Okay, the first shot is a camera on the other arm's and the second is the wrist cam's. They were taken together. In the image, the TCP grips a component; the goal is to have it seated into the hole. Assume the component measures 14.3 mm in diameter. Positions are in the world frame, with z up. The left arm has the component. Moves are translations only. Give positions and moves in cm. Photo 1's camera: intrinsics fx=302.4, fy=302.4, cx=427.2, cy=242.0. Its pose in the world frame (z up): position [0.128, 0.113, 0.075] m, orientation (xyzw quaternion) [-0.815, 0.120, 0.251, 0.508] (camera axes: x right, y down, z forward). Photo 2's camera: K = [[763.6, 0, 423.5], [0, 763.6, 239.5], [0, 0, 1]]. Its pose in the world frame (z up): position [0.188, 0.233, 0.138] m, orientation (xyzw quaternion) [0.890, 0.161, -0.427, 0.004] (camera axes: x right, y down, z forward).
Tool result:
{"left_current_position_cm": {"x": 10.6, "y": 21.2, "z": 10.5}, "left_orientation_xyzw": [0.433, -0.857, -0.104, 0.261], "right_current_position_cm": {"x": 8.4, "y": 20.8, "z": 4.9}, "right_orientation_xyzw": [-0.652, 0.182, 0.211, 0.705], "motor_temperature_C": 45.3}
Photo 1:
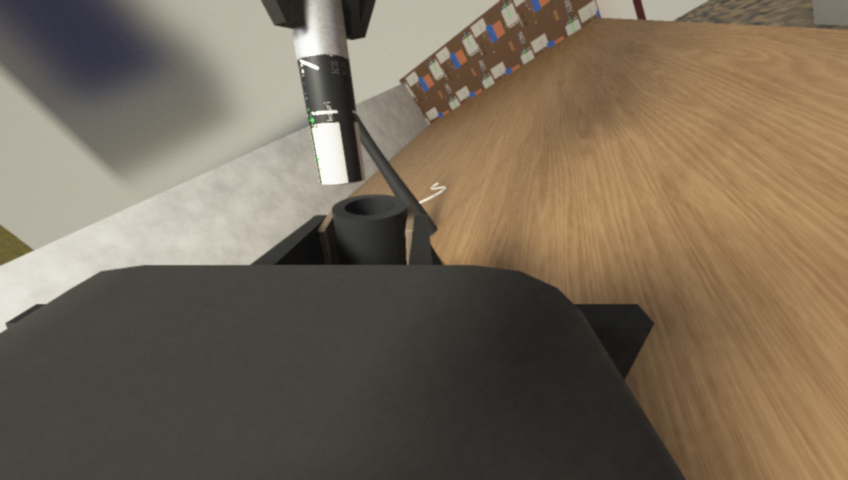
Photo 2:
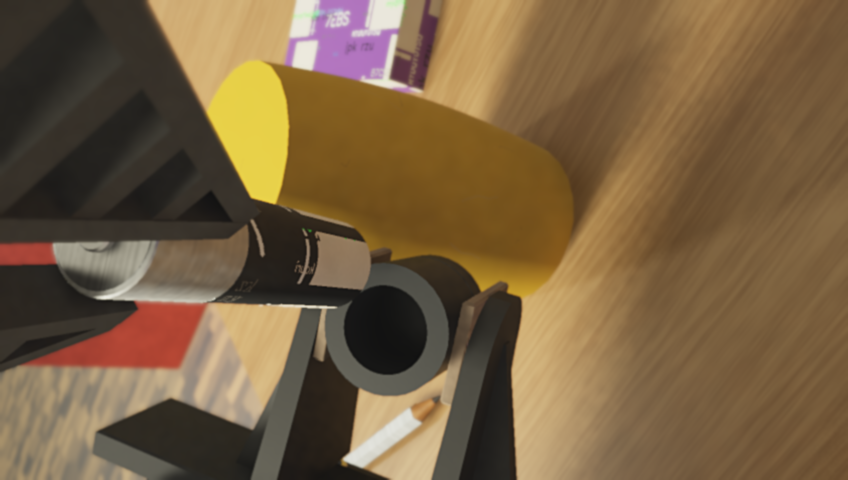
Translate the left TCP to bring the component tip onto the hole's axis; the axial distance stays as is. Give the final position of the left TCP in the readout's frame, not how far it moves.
{"x": 11.5, "y": 20.3, "z": 10.0}

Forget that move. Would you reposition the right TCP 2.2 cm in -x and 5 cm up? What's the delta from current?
{"x": -2.2, "y": 0.0, "z": 5.0}
